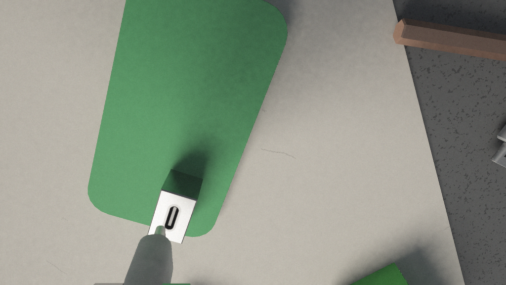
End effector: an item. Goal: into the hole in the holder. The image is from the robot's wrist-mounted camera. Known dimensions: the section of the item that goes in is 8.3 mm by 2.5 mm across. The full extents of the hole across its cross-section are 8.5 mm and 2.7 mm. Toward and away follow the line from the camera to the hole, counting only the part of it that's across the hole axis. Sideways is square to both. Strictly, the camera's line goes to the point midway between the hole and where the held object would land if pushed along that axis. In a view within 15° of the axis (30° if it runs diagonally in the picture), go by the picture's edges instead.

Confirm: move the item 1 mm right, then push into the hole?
Not yet. Swing the item's rear end 3 degrees left and 5 degrees to the far side, pivoting on its tip. Twist it 19 degrees clockwise, as seen from its rear end. Then make that move, and guide it straight in.
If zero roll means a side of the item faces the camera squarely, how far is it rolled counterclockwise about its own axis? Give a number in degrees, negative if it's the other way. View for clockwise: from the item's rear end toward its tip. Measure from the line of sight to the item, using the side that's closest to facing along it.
17
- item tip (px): (161, 238)
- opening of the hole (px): (171, 218)
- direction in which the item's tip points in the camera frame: [-0.11, -0.32, 0.94]
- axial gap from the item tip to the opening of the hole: 9 mm
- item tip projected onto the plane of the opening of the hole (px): (169, 216)
